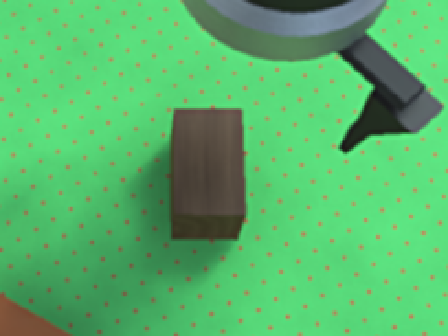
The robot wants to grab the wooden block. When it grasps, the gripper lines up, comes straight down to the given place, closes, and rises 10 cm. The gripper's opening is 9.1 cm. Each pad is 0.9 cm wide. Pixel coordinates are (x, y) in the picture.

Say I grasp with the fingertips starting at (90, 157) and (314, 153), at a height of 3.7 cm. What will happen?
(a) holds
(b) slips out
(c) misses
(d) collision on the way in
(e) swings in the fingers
c
